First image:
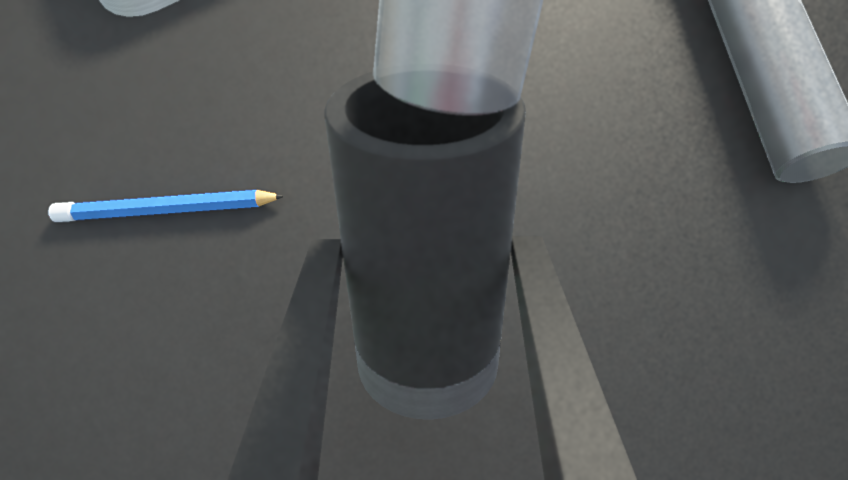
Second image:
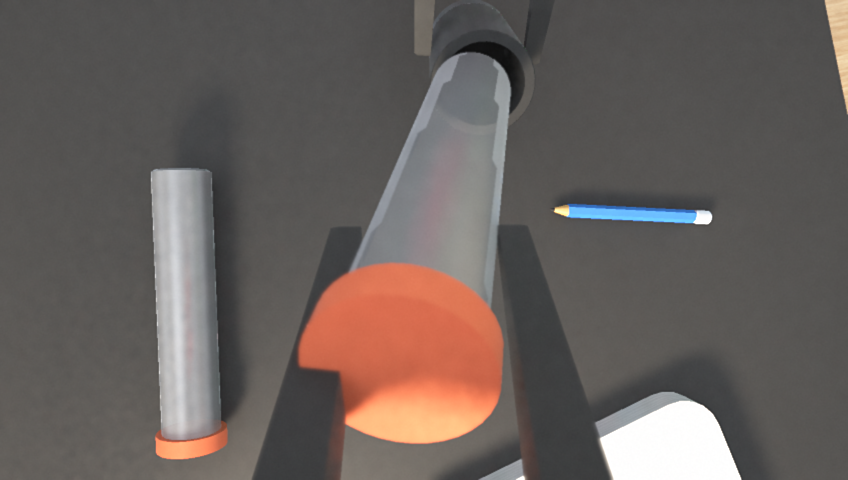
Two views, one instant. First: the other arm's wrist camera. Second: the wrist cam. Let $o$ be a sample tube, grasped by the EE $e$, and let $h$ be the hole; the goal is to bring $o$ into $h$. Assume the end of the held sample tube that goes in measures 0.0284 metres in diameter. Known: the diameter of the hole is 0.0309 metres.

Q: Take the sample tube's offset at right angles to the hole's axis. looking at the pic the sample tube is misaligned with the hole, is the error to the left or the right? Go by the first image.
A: to the right

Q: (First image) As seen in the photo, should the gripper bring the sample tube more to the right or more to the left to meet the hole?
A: It should bring it more to the left.

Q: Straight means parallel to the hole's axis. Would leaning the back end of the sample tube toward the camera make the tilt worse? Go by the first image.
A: No

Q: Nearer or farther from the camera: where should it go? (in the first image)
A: nearer

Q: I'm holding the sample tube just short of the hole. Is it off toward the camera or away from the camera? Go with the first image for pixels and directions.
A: It's off away from the camera.

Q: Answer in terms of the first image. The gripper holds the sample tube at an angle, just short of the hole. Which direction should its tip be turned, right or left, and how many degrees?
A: Right, 8.2 degrees

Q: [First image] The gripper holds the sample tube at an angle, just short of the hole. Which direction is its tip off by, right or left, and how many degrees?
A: Left, 8.2 degrees
